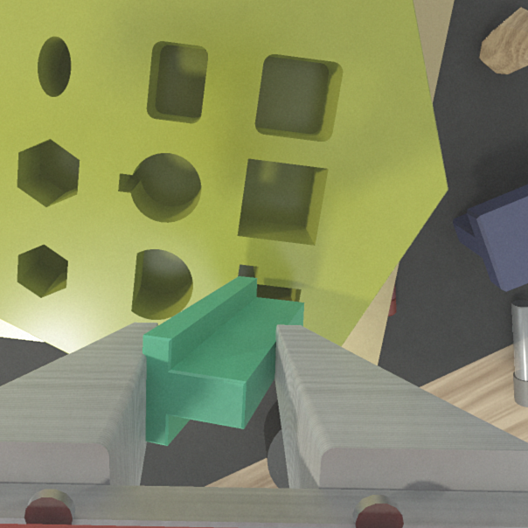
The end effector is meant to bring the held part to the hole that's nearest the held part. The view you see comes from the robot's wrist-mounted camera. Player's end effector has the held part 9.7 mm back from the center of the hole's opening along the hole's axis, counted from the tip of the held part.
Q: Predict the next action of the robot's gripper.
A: Swing the held part's back end 15 degrees to the right and 14 degrees away from the viewer, pivoting on its leading end. Turn it 6 degrees clockwise, as seen from its back end. Then push it straight in.

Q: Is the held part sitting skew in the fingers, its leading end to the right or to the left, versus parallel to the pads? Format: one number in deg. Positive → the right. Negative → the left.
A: 17
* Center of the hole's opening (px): (267, 298)
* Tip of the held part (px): (270, 312)
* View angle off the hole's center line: 23 degrees
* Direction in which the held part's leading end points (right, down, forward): [0.30, -0.04, 0.95]
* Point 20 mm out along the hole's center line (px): (273, 329)
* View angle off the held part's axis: 18 degrees
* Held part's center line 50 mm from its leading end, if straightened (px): (292, 426)
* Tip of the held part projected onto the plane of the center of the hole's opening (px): (267, 298)
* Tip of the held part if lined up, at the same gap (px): (270, 312)
